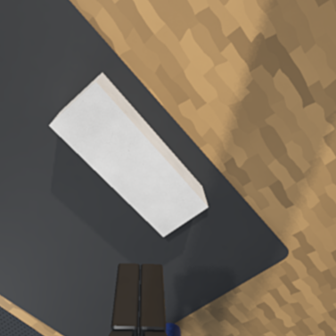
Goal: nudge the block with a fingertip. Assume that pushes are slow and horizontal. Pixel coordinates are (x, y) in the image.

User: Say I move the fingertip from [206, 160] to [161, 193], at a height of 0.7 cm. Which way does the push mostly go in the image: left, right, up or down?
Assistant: left

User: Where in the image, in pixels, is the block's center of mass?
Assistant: [134, 159]

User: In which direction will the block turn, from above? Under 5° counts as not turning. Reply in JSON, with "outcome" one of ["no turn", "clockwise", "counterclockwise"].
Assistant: {"outcome": "clockwise"}
